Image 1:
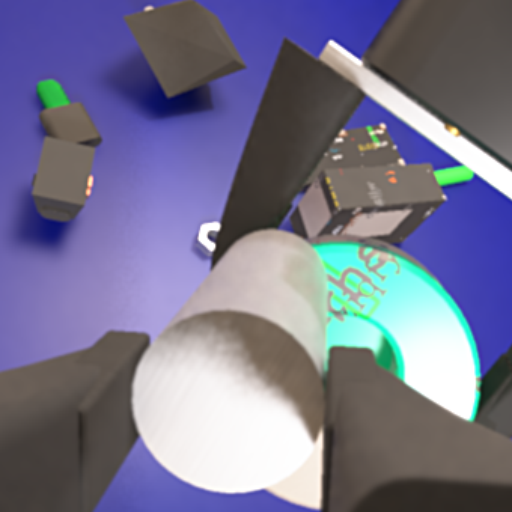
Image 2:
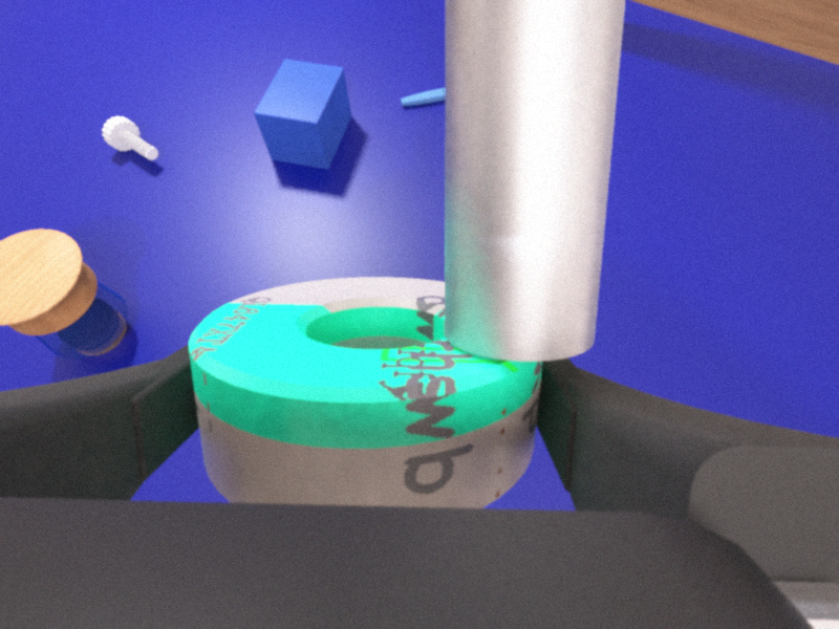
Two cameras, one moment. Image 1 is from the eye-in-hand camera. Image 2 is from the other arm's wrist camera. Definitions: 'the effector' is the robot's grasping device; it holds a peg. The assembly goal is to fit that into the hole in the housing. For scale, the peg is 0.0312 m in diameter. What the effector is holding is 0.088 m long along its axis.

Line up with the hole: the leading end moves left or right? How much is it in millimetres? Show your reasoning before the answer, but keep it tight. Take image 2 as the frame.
Leading end at [517, 333], hole at [378, 319]
Gap along the axis ≈ 1.0 mm
Pushed straight in, it lands at [517, 338]
Its miss has a component of 138.4 px right
Scale that way ≈ 4.48 px/mm
Offset = 138.4 / 4.48 = 30.9 mm
So: left, 30.9 mm

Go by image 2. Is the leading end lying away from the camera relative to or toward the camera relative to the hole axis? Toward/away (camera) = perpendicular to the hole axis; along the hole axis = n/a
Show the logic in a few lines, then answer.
Image 2: leading end at [517, 333], hole at [378, 319]
Image 1: leading end at [272, 284], hole at [340, 374]
Let g be the gap along the axis, d the offset away from image 2's camera, and s the offset to the right in image 2
s ≈ 30.9 mm
In image 2 it looks -3.4 mm out along the axis: 0.95 g + 0.32 d - 0.04 s = -3.4
In image 1 it looks -24.8 mm out along the axis: 0.31 g + 0.76 d - 0.58 s = -24.8
Solving: g = 0.9 mm, d = -9.4 mm
So: toward

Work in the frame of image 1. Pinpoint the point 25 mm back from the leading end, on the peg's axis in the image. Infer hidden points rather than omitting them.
[264, 306]

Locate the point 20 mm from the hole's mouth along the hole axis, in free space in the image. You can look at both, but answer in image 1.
[340, 397]

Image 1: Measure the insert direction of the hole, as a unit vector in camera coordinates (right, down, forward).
[0.05, -0.18, 0.98]

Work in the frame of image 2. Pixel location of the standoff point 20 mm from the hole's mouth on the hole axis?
[378, 233]

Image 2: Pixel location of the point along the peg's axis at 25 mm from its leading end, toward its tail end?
[522, 214]

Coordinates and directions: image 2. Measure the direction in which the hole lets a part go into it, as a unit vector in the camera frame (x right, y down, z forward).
[-0.02, 0.95, 0.30]

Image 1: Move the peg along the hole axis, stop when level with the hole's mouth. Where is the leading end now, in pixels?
[272, 284]

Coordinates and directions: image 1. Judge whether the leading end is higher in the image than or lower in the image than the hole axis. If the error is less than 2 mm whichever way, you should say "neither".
higher

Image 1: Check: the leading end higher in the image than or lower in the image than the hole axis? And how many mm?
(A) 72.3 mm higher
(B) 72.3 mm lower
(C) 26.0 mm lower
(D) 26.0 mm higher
D
